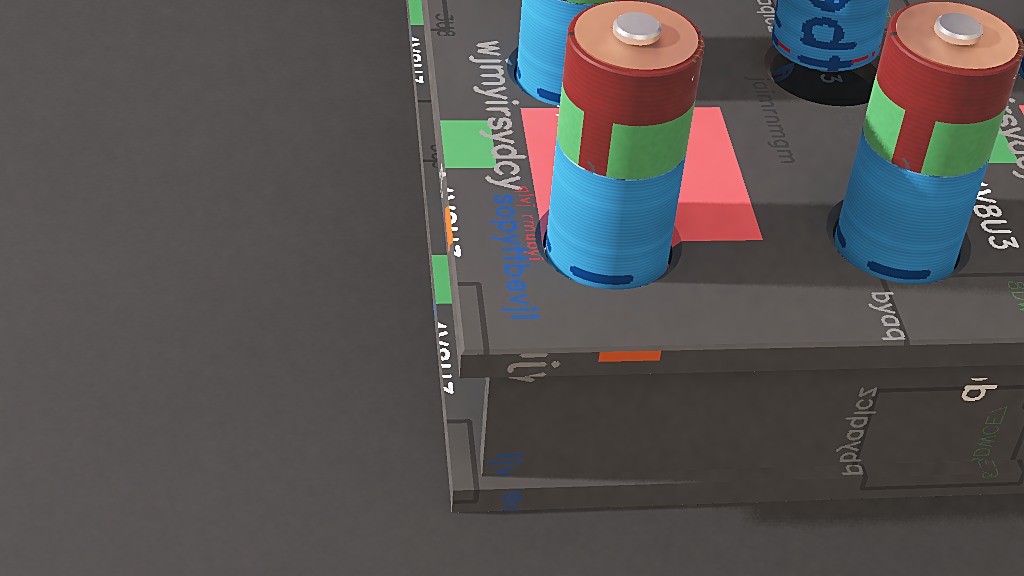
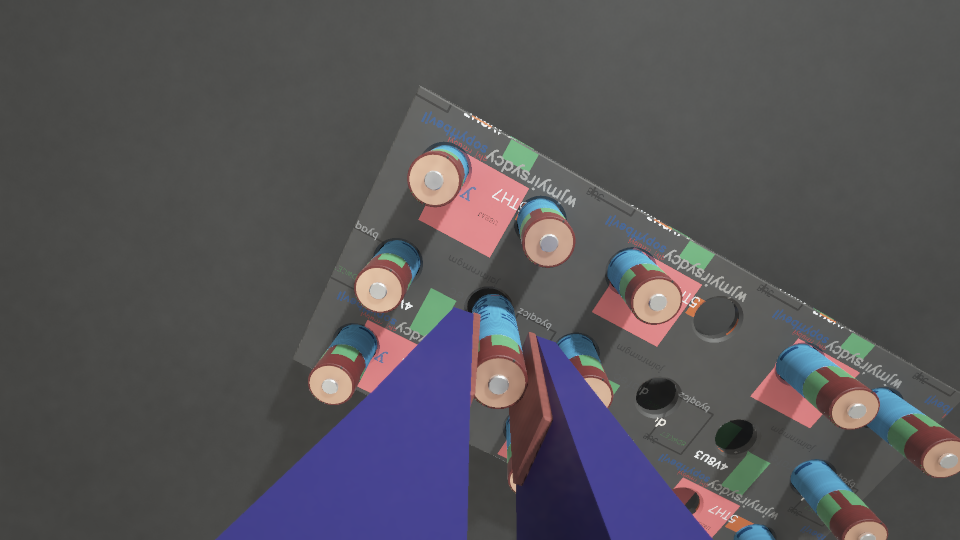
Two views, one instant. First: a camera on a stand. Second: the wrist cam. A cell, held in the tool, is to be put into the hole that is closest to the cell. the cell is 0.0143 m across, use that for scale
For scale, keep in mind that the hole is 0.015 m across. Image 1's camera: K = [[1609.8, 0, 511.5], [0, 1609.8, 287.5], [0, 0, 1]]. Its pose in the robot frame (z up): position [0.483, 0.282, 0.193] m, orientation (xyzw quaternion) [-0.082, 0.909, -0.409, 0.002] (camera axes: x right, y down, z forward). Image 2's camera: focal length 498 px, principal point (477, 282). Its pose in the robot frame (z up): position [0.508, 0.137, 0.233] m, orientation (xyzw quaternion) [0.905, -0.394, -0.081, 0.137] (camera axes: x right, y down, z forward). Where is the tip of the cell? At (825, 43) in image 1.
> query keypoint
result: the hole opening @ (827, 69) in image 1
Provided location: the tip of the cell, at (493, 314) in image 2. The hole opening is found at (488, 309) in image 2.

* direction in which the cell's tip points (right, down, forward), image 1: [-0.01, 0.75, 0.66]
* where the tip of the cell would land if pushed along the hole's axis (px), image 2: (493, 310)
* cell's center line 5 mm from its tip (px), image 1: (830, 10)
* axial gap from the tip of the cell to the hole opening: 0.0031 m
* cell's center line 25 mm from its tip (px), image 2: (495, 342)
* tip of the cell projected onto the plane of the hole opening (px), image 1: (821, 62)
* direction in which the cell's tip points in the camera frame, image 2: [0.01, -0.27, 0.96]

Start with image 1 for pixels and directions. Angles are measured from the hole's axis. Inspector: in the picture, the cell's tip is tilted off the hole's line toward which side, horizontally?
Right

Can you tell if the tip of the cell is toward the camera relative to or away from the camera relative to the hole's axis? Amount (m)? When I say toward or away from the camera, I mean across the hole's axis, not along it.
0.0012 m away

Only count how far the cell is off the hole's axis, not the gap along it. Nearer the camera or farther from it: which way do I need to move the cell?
Nearer the camera.

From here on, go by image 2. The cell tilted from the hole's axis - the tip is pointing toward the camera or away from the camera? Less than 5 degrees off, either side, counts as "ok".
ok

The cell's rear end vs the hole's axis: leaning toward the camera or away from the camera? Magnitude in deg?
2 degrees toward
